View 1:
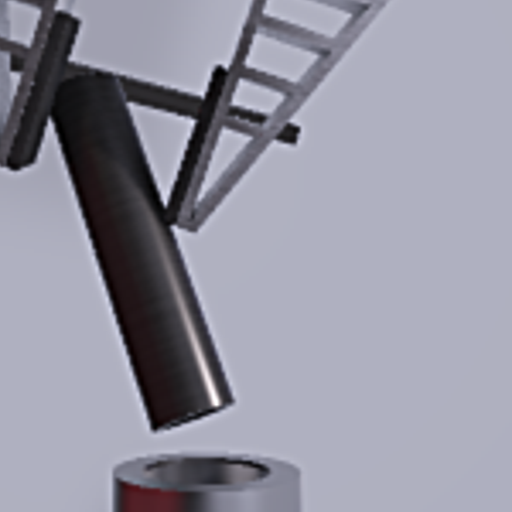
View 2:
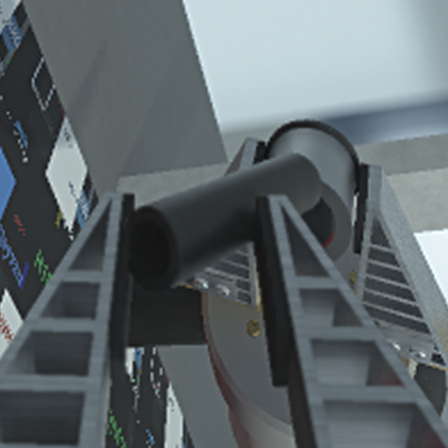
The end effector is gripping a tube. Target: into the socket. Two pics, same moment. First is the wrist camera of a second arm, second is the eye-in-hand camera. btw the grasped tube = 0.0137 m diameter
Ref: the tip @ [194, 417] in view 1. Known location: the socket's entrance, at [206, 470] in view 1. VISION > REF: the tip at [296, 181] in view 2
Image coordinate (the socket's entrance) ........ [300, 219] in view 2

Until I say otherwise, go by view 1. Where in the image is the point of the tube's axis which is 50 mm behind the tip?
[98, 138]

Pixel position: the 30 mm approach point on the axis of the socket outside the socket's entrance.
[205, 253]

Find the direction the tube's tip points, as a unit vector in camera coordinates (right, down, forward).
[0.33, 0.88, -0.35]

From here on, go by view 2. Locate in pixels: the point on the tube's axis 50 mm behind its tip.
[181, 234]

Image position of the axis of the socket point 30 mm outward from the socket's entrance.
[283, 301]

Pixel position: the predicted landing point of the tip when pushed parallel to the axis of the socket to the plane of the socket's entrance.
[298, 171]

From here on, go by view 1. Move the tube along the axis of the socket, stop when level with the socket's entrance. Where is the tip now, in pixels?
[194, 452]

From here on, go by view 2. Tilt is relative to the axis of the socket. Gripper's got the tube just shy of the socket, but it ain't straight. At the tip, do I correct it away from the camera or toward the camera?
Toward

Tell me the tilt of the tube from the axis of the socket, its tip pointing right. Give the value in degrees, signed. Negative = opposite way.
20.5

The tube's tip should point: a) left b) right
a

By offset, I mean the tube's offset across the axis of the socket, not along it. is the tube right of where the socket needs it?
no

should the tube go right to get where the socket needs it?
yes

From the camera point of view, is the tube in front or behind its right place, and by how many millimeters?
In front, 13 mm

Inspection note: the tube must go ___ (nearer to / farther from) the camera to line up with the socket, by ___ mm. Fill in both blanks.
Farther from, 13 mm

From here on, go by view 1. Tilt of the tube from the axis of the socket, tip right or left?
right

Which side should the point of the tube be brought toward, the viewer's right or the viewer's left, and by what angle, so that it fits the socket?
The viewer's left, 19.4°

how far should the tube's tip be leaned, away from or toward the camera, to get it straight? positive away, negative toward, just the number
+13.0°

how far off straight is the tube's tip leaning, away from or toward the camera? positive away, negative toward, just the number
-13.0°
